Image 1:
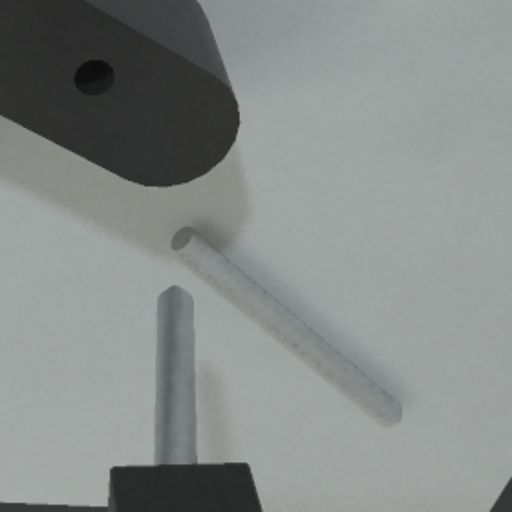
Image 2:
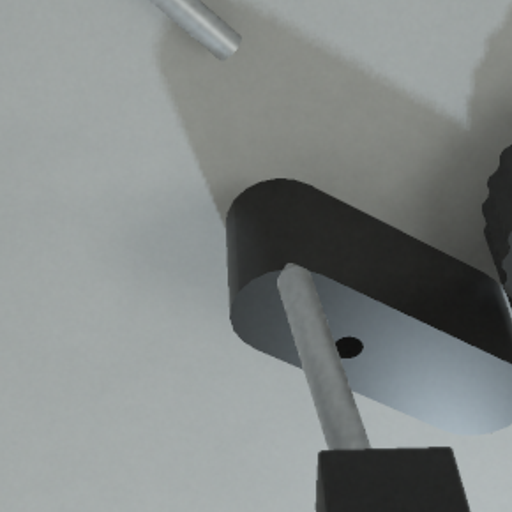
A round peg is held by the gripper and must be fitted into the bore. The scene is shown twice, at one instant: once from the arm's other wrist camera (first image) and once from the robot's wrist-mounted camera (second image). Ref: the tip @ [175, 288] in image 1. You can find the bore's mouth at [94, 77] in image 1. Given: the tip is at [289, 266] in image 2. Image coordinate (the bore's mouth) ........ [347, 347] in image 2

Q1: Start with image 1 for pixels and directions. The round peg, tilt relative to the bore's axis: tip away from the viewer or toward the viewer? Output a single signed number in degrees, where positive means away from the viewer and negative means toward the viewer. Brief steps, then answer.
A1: If it were straight, the round peg would be seen about 42° from end-on
It's seen about 39° from end-on
Its rear end leans 42 - 39 = 3° toward the viewer, so its tip points away from the viewer
So: +3

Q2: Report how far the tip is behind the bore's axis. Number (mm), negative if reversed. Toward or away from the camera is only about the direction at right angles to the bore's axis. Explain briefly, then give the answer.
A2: Image 1: tip at [175, 288], bore at [94, 77]
Image 2: tip at [289, 266], bore at [347, 347]
Let g be the gap along the axis, d the offset away from image 1's camera, and s the offset to the right in image 1
s ≈ 5.1 mm
In image 1 it looks 30.3 mm out along the axis: 0.51 g + 0.86 d - 0.03 s = 30.3
In image 2 it looks -12.7 mm out along the axis: 0.72 g - 0.7 d + 0.03 s = -12.7
Solving: g = 10.5 mm, d = 29.2 mm
So: +29.2

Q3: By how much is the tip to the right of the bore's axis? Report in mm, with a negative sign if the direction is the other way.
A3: +5.1
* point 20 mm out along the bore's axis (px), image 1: [109, 166]
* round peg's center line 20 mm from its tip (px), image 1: [175, 390]
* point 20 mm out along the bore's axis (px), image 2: [363, 440]
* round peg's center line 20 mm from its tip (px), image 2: [323, 369]
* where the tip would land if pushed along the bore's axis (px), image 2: [284, 220]
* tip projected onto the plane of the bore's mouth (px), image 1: [164, 240]
